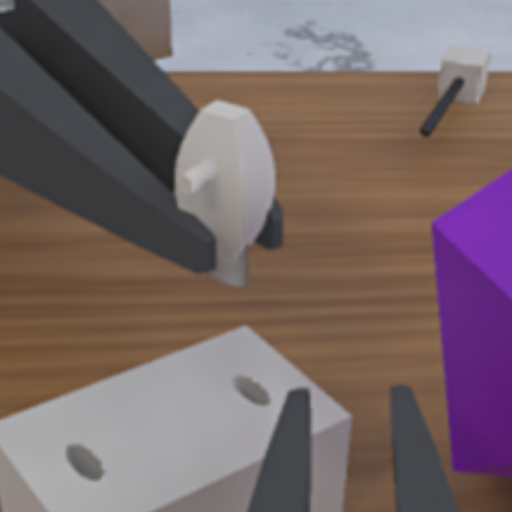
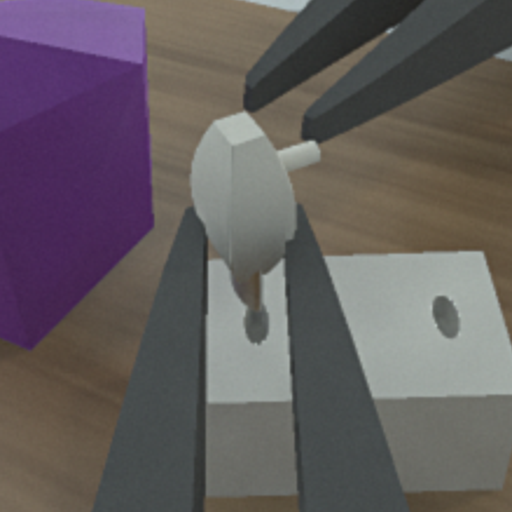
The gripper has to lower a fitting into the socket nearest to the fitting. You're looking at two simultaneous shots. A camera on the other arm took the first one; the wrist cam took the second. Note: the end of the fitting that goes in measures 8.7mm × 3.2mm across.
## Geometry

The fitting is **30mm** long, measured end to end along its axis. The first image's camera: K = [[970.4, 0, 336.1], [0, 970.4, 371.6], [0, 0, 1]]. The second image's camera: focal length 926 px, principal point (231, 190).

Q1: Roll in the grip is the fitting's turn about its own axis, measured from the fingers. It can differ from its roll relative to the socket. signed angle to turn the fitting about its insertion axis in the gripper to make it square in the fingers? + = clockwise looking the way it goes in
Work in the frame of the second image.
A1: +25°
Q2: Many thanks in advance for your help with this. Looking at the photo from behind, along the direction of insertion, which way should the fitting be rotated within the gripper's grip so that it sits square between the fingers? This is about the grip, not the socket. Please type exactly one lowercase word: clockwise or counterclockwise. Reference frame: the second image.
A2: clockwise
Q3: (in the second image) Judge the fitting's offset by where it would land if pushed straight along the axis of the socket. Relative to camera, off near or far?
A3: Near
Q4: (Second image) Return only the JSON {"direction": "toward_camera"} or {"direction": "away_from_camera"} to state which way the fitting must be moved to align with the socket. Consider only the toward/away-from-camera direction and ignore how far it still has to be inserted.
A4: {"direction": "away_from_camera"}
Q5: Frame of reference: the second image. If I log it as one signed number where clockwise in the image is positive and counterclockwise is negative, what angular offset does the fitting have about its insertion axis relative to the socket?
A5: -25°
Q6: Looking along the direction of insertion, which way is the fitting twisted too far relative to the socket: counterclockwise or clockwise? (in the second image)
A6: counterclockwise
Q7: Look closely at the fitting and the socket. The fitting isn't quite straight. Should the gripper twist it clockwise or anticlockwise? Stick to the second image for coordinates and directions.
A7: clockwise
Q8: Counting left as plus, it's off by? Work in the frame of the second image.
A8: 1.3 mm
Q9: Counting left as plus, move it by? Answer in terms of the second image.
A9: -1.3 mm
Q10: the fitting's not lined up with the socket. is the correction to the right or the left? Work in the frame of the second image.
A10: to the right
